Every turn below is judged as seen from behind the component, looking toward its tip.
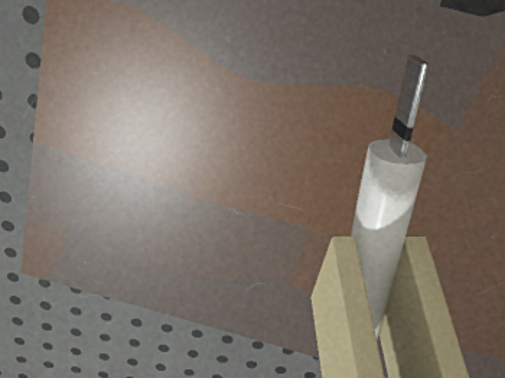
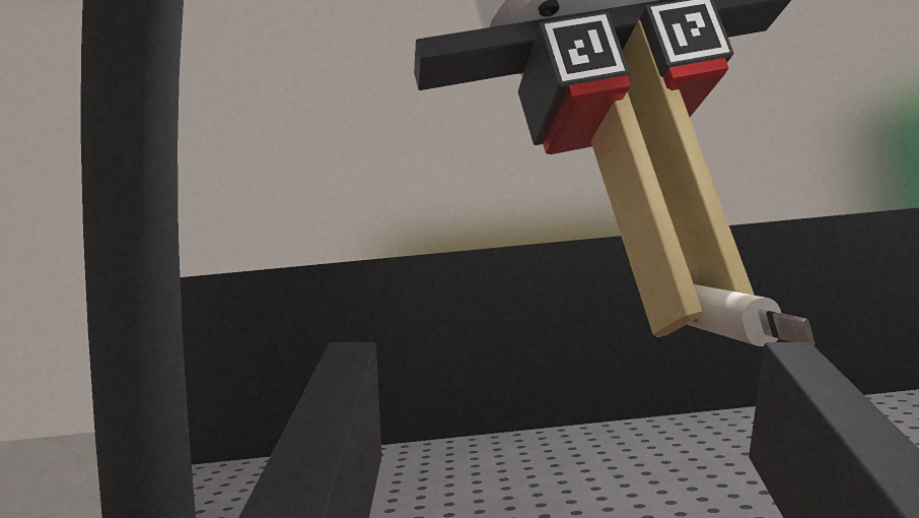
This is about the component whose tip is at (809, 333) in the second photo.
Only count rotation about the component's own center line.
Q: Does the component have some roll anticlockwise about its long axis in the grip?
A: no

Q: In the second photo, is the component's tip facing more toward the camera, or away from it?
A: toward
